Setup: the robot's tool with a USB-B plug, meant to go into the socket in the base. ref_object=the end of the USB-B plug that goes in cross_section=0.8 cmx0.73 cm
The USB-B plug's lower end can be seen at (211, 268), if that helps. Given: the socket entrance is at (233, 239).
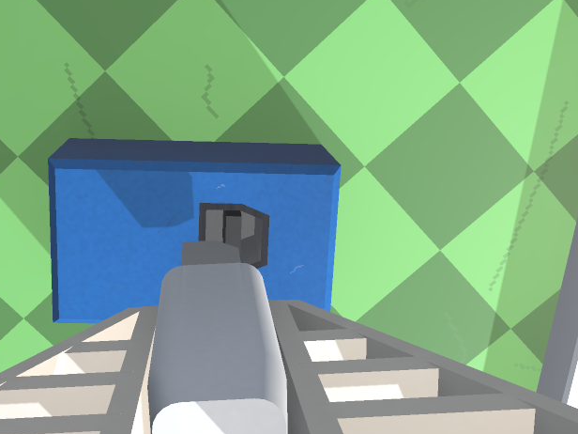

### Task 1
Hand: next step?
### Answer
Roll the USB-B plug 4° clockwise, as seen from its back end. Shift the USB-B plug 3.4 mm to the right and 1.9 mm nearer to the camera. Then guide it straight in.
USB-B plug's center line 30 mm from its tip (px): (217, 383)
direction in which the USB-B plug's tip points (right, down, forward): [-0.02, -0.24, 0.97]
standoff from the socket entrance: 5.4 mm
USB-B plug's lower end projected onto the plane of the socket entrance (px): (211, 255)
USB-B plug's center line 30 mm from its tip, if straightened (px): (217, 383)
